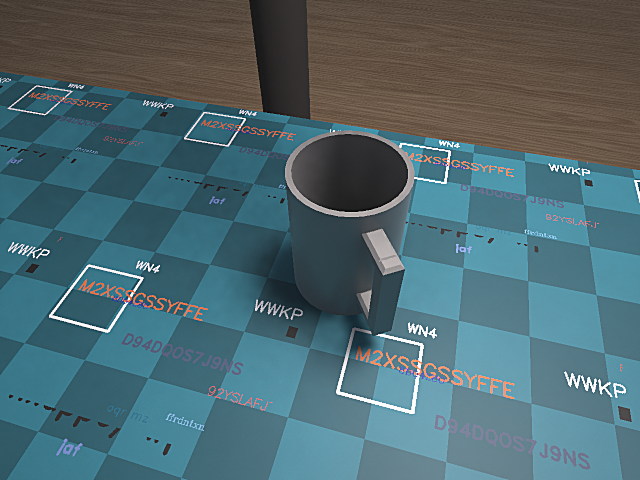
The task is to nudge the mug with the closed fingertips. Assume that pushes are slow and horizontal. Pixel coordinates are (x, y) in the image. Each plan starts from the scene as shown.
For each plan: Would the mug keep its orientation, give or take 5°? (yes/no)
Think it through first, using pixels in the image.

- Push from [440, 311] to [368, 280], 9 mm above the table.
Center of mass: [349, 240]
Looking along the push, its line passes 1 mm left of the center of mass.
That leaves almost no lever to turn it.
Answer: yes

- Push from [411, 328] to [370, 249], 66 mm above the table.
Center of mass: [349, 240]
The line of the push goes through the center of mass.
That leaves almost no lever to turn it.
Answer: yes
